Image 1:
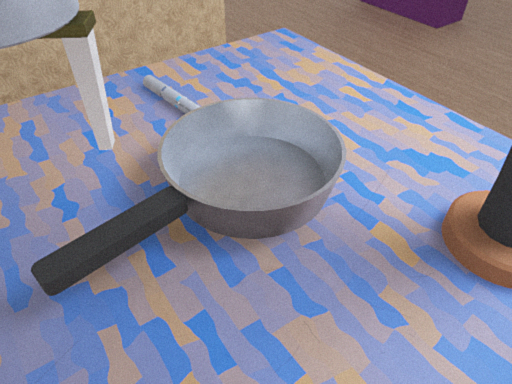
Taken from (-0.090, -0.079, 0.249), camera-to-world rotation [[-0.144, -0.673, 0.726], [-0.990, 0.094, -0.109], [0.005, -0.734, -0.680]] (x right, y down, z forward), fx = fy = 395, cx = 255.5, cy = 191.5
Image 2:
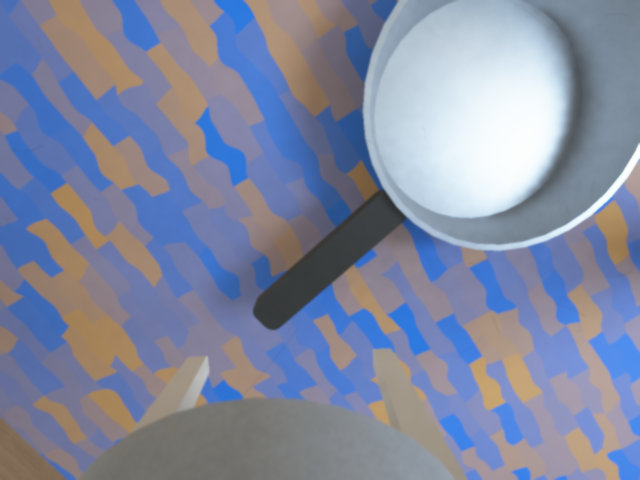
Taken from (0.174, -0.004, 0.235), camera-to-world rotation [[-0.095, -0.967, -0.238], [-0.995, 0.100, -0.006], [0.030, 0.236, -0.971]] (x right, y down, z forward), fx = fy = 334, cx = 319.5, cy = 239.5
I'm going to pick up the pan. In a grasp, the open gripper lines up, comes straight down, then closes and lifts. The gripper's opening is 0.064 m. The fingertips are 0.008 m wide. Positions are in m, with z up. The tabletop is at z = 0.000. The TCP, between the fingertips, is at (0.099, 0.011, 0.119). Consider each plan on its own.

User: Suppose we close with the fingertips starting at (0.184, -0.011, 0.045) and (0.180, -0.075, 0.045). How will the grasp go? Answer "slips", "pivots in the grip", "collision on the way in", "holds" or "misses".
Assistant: misses

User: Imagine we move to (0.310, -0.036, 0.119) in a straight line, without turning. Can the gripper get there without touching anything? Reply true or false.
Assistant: true
